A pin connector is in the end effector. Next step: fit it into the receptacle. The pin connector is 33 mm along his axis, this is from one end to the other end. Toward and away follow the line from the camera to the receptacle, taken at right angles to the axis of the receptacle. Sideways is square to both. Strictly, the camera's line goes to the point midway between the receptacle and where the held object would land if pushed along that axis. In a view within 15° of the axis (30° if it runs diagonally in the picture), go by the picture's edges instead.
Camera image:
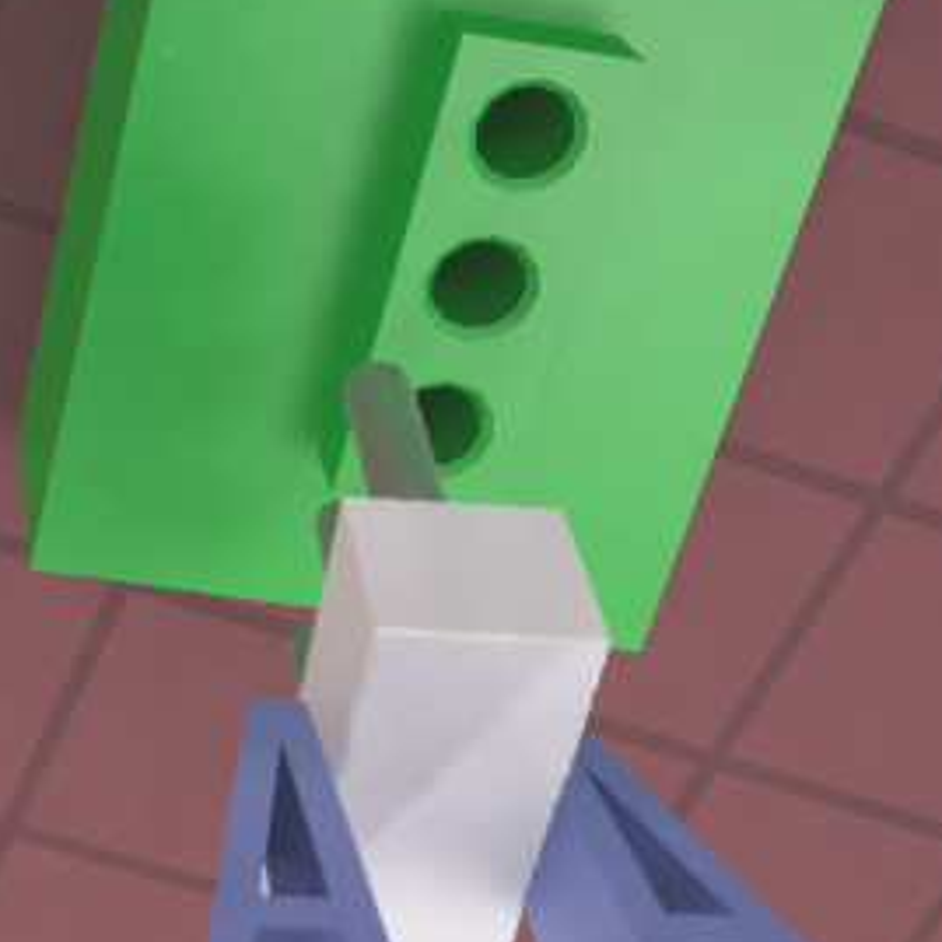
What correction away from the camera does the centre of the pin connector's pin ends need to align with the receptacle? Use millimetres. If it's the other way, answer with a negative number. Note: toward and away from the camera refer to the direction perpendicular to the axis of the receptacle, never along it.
-8
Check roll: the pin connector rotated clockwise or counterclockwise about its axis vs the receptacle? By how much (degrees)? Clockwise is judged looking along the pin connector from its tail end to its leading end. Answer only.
6° counterclockwise
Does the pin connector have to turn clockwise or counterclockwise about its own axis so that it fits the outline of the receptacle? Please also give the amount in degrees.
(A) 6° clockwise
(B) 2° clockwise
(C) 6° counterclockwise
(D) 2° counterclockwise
A
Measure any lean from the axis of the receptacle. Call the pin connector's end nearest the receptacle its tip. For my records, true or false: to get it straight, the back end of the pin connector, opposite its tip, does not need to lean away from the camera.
True
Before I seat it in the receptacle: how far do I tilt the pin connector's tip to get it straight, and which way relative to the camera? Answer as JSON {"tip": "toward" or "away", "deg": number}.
{"tip": "away", "deg": 7}
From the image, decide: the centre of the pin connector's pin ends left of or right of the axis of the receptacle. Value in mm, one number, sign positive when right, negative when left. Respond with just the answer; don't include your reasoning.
-16
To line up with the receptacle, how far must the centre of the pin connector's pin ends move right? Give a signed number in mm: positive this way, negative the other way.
16
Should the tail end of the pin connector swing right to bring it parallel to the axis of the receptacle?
yes
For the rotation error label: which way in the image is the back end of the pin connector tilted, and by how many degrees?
Left, 6°
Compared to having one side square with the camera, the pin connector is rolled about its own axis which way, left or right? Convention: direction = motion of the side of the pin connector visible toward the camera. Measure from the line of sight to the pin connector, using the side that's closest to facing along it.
right
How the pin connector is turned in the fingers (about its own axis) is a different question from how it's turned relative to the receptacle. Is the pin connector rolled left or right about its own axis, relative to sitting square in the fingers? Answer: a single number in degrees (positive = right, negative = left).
0
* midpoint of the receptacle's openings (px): (481, 288)
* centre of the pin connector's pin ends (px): (346, 522)
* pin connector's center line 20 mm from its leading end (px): (392, 717)
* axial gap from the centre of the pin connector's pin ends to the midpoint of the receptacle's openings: 8 mm
